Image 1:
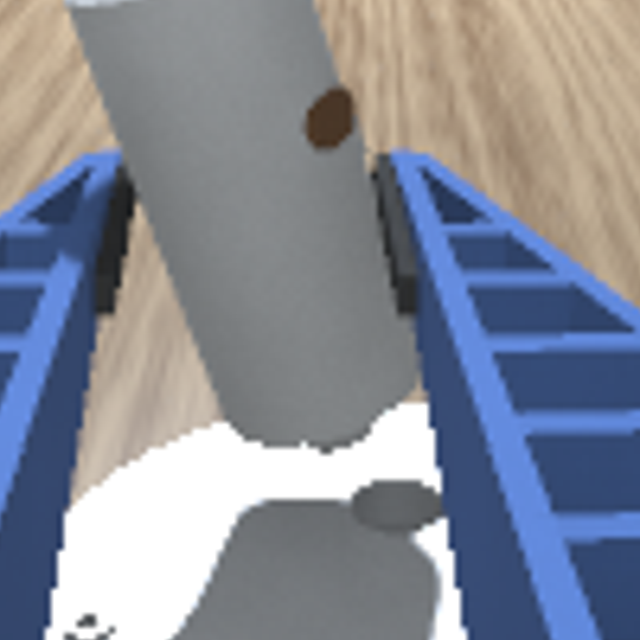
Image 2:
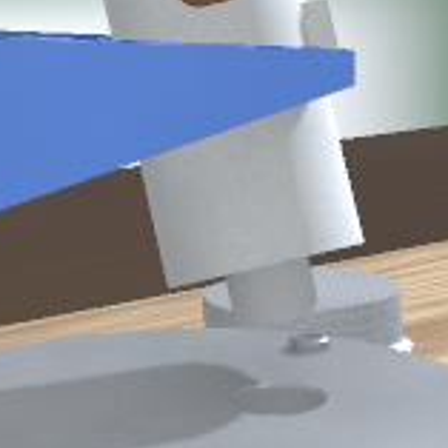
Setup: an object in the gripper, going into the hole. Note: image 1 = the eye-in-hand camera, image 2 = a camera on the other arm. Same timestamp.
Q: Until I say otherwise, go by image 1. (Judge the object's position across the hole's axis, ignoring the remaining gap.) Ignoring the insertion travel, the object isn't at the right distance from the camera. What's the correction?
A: Bring it closer to the camera.
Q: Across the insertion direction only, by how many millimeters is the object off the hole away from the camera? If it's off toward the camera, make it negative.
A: +5.6 mm
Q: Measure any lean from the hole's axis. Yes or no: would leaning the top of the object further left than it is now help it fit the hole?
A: no
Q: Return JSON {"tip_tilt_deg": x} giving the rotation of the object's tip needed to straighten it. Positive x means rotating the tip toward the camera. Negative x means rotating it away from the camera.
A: {"tip_tilt_deg": 3}
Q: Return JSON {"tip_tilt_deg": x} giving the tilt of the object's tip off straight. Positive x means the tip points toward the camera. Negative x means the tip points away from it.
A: {"tip_tilt_deg": -3}
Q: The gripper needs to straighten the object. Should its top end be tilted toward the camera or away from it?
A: away
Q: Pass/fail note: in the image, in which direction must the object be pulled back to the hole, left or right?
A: Right
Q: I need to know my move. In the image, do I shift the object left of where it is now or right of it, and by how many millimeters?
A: Right of it, 7.6 mm
